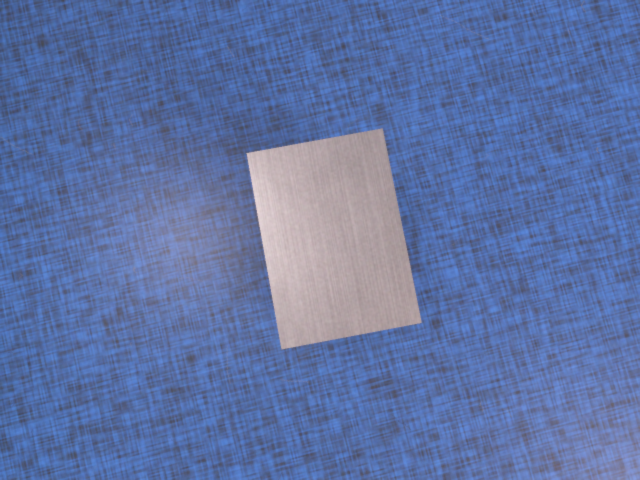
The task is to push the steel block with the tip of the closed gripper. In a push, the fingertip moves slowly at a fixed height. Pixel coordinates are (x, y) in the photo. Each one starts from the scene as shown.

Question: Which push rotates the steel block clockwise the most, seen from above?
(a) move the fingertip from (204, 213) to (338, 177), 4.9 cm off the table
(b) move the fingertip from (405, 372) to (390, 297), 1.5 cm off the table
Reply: (a)
